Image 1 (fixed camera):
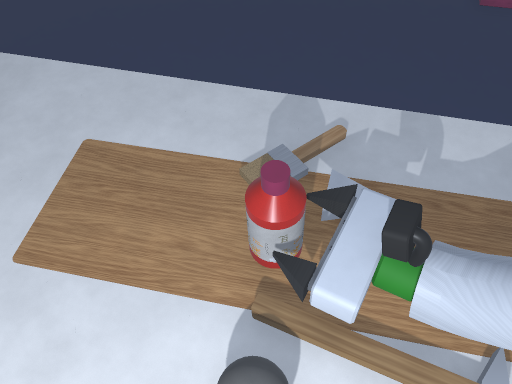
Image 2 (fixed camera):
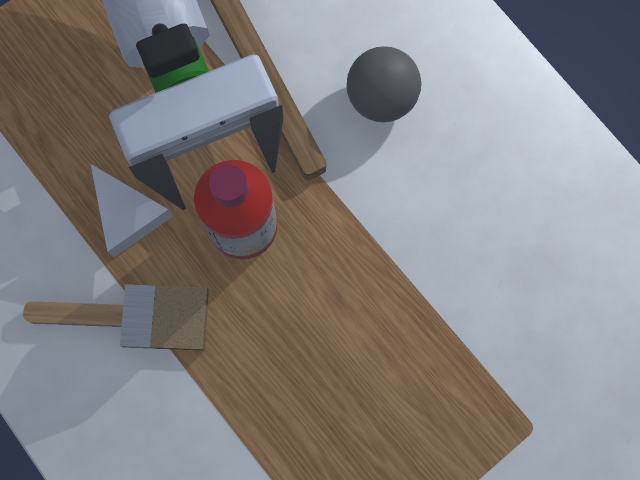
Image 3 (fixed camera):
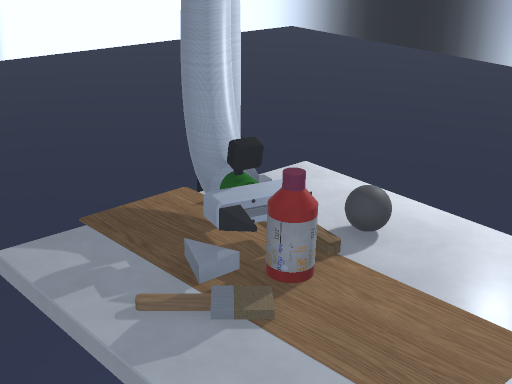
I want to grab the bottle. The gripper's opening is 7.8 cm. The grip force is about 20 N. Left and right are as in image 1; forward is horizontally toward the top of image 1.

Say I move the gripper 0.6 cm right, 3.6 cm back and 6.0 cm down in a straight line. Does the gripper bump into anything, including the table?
Yes.
